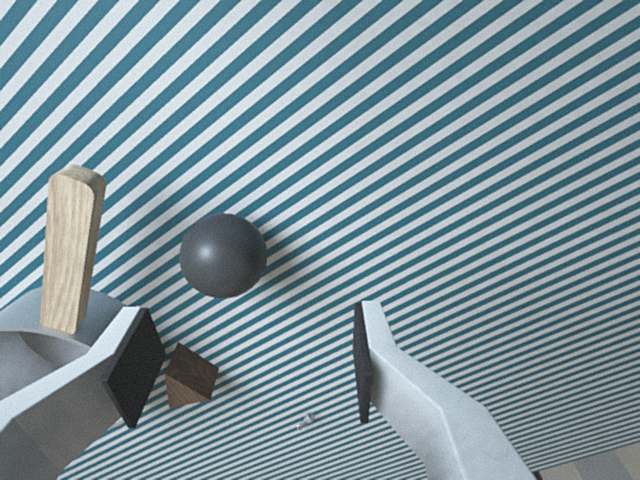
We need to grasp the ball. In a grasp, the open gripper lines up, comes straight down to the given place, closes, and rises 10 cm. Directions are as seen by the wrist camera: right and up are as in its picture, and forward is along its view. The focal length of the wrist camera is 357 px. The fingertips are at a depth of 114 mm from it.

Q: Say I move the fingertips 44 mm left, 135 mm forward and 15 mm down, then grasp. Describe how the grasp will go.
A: A finger catches its edge, and pushes it aside.
